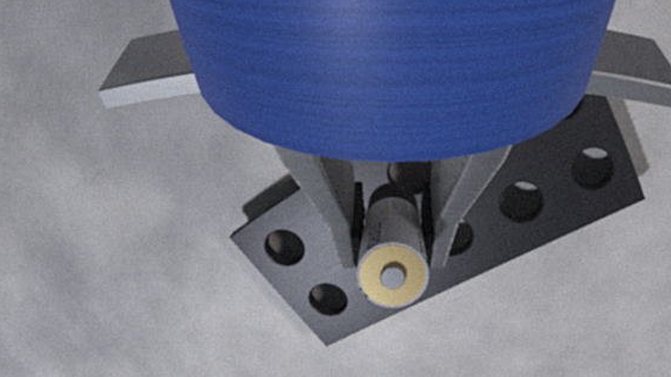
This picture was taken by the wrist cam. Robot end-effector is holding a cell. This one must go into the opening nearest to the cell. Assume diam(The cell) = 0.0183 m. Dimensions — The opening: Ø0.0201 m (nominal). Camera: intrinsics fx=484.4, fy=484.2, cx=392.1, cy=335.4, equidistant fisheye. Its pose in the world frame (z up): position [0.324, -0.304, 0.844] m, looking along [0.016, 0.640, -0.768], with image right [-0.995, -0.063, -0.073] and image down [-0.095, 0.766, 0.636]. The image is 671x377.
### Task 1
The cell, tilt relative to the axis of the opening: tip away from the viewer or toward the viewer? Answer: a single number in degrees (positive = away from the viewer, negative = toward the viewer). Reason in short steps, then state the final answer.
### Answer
If it were straight, the cell would be seen about 25° from end-on
It's seen about 16° from end-on
Its rear end leans 25 - 16 = 9° toward the viewer, so its tip points away from the viewer
Answer: +9
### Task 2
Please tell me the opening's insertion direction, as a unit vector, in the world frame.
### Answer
[0.00, 0.00, -1.00]
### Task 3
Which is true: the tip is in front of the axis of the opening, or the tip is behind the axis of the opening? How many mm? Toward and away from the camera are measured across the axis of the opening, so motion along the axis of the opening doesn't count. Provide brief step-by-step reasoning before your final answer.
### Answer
Tip at (392, 205), opening at (410, 173)
Gap along the axis ≈ 39.3 mm
Pushed straight in, it lands at (399, 170)
Its miss has a component of 1.6 px toward the viewer
Scale that way ≈ 2.07 px/mm
Offset = 1.6 / 2.07 = 0.8 mm
Answer: 0.8 mm in front
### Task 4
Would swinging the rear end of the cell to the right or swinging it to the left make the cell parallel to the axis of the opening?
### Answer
left
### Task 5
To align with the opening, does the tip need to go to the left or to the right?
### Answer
right
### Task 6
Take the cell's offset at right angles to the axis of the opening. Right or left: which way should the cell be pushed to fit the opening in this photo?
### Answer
It should be pushed to the right.
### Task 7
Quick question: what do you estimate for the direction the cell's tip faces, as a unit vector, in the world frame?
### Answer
[0.06, 0.15, -0.99]
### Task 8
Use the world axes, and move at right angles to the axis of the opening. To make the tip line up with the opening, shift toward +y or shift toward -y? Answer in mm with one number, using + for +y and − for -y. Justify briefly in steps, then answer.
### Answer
Move to the right ≈ 5.3 mm, along [-1.00, 0.06, 0.00]
Move away from the viewer ≈ 0.8 mm, along [0.06, 1.00, 0.00]
y: 5.3 × 0.06 + 0.8 × 1.0 = 1.1 mm
Answer: +1.1
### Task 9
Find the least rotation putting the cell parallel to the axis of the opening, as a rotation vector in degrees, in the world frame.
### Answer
[-9, 4, 0]
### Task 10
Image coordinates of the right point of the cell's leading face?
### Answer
(416, 209)
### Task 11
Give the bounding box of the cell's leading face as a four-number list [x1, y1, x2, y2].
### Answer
[368, 182, 416, 228]
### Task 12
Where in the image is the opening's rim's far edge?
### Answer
(407, 193)
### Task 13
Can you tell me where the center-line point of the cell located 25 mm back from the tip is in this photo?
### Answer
(392, 226)
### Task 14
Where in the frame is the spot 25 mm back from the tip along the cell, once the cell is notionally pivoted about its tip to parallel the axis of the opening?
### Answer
(387, 236)
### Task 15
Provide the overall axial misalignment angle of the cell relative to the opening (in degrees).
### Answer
9
